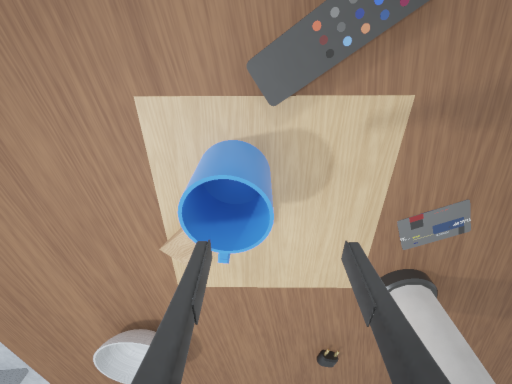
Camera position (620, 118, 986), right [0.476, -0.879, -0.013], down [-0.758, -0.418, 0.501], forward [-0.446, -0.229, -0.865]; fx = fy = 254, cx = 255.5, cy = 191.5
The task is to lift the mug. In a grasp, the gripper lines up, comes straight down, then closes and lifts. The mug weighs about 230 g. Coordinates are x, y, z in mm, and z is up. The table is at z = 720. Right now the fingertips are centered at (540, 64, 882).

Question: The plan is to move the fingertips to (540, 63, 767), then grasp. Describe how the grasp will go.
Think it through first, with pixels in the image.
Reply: Open fingertips: (232, 163) and (308, 164)
Their height above the table: 47 mm
Way in: a finger hits the mug at (227, 176).
Answer: A finger hits the mug on the way in.
